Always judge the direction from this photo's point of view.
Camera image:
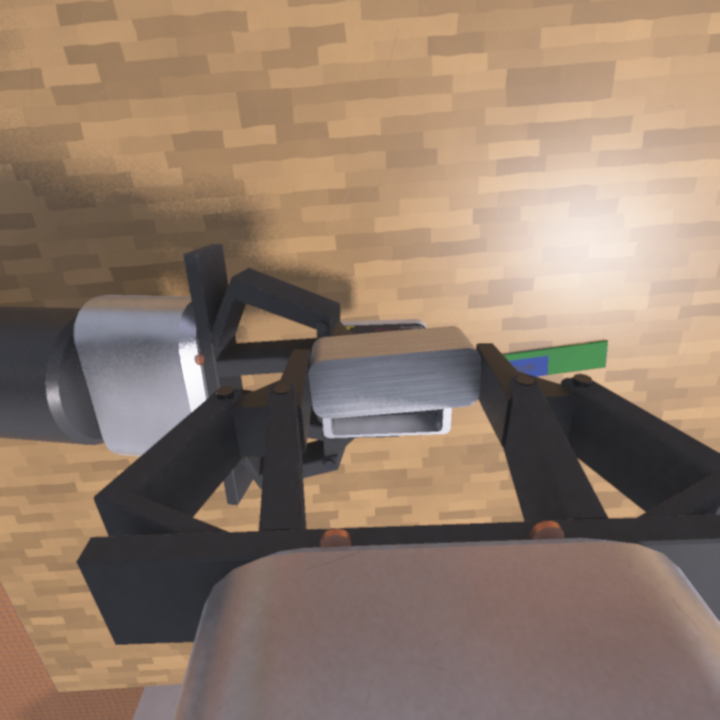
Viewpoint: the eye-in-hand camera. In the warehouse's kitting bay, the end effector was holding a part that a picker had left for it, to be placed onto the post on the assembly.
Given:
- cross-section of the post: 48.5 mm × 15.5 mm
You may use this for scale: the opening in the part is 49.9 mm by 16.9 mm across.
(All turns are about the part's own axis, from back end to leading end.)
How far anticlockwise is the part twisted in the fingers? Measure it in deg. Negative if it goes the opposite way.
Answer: 3
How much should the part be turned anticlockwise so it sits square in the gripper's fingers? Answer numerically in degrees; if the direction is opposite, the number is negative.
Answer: -3
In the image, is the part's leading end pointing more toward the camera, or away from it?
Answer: Away
